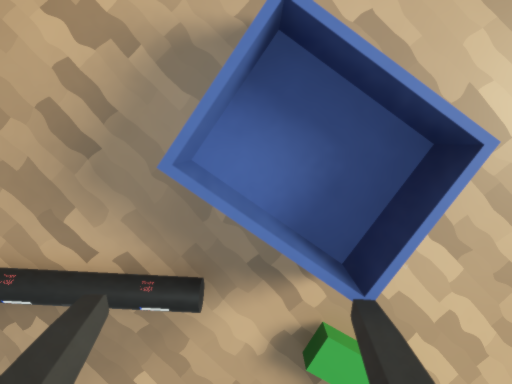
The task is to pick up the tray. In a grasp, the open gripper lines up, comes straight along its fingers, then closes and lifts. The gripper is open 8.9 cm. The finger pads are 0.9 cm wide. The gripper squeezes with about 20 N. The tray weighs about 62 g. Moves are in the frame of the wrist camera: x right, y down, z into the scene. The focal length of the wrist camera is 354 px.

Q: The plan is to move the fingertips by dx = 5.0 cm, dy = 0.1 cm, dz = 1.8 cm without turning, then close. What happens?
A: It slips out as the fingers close.

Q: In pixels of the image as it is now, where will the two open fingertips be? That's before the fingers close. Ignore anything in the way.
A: (246, 290) and (460, 294)
